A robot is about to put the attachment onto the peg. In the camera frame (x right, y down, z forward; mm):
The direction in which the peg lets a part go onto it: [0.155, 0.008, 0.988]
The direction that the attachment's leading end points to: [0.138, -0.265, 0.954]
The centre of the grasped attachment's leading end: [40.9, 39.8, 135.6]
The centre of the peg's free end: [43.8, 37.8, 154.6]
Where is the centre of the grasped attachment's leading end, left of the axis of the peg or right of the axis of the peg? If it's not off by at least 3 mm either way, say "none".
none
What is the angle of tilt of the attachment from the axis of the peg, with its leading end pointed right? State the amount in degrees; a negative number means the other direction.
-1
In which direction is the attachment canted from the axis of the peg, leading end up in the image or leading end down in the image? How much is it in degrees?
16° up
